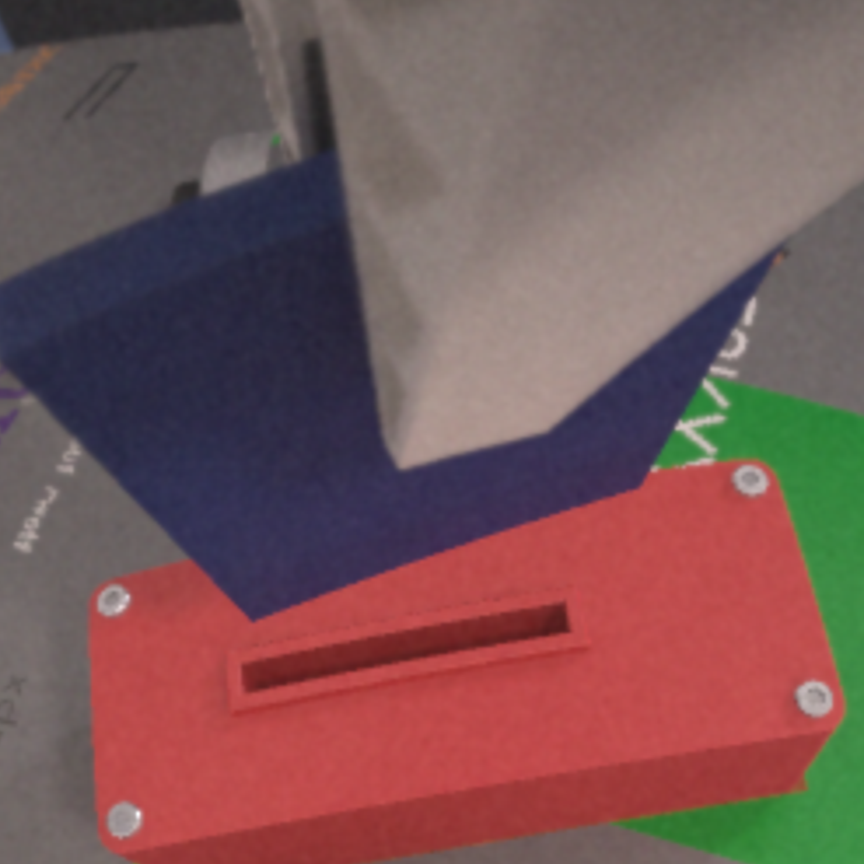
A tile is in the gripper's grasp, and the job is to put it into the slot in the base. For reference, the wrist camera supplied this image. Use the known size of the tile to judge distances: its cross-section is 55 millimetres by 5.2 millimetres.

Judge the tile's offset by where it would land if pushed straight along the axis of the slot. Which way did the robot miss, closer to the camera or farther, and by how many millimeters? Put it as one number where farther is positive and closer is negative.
-3.3 mm

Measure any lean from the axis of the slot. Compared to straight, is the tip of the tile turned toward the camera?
No

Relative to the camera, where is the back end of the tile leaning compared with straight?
Toward the camera

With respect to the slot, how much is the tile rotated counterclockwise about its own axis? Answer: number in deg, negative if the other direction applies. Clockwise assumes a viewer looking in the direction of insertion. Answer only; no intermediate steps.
11

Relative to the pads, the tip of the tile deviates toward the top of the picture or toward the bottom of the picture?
up

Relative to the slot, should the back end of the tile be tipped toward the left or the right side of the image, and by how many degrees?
Toward the left side, 2 degrees

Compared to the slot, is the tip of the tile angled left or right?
Left.
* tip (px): x=441, y=533
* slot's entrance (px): x=401, y=645
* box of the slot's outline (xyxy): [239, 601, 570, 693]
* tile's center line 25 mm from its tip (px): x=440, y=471
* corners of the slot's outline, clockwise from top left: x=239, y=663, x=563, y=601, x=570, y=631, x=242, y=693
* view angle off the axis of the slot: 26°
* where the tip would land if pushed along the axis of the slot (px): x=467, y=643
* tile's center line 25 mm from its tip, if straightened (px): x=414, y=423
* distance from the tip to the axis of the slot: 11.0 mm
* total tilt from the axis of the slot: 16°
